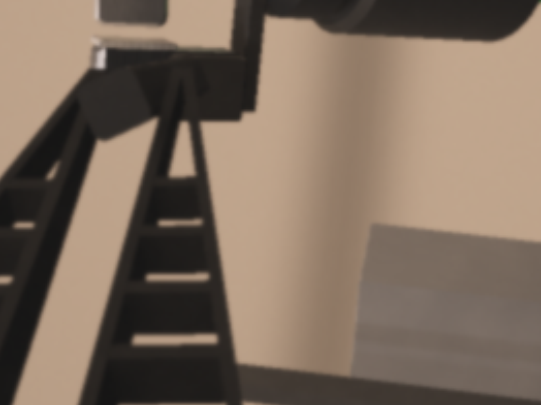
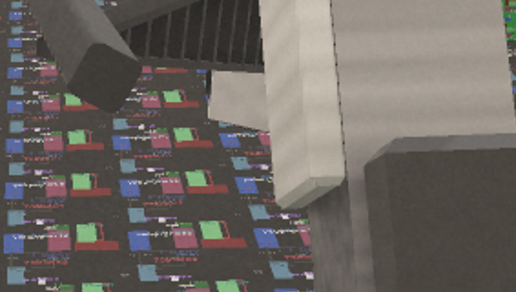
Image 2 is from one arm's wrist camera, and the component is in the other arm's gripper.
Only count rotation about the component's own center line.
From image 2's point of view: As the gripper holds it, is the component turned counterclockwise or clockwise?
clockwise

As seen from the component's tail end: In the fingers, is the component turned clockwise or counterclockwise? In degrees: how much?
24° counterclockwise

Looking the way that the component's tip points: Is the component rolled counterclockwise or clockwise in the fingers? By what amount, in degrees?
24° counterclockwise
